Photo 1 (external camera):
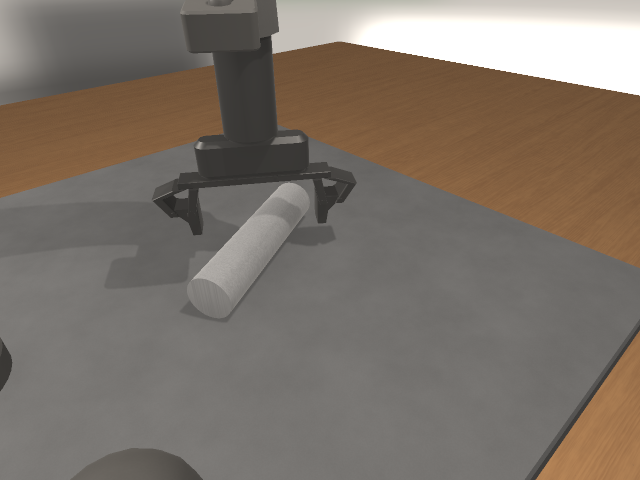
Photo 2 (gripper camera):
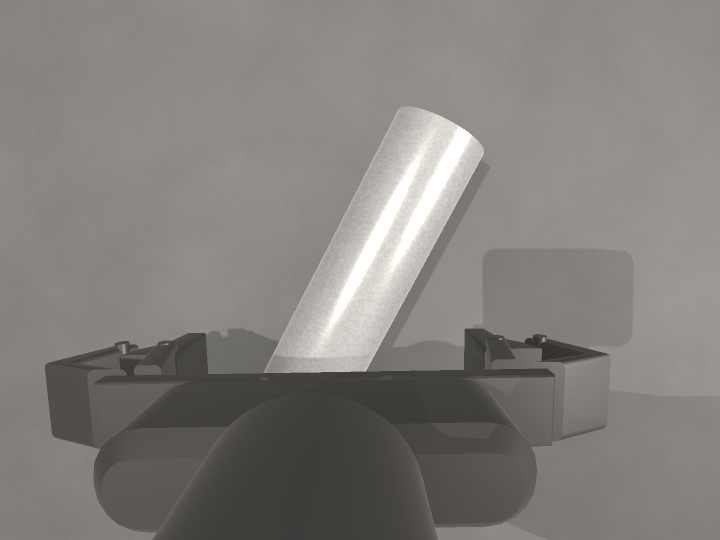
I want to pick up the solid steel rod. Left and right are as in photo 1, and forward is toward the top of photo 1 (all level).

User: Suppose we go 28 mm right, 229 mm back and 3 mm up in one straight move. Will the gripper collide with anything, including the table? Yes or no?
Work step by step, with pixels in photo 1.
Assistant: Path of the gripper's tip: (260, 223) to (265, 454)
Height above the table: 29 mm to 32 mm
After 66 mm, a finger hits the solid steel rod at (193, 278).
Answer: Yes
